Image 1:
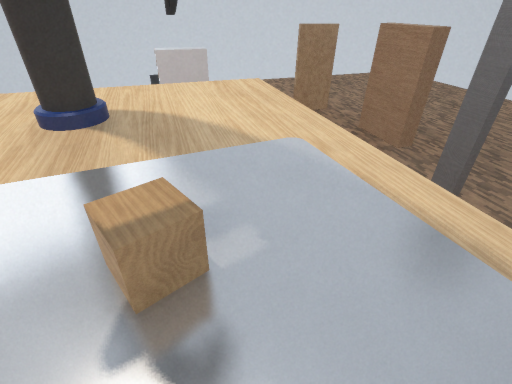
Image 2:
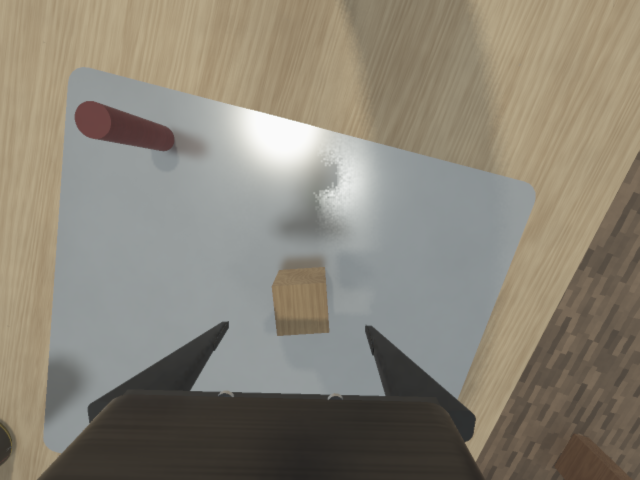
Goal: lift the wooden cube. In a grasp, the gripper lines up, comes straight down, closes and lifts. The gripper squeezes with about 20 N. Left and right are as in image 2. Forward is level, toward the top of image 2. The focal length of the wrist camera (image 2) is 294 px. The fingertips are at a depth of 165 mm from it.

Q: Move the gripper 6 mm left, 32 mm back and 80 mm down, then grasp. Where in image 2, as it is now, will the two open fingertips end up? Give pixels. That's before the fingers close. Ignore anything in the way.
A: (253, 313) and (343, 315)

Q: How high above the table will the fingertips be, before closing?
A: 55 mm

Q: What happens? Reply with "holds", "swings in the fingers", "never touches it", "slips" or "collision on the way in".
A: never touches it
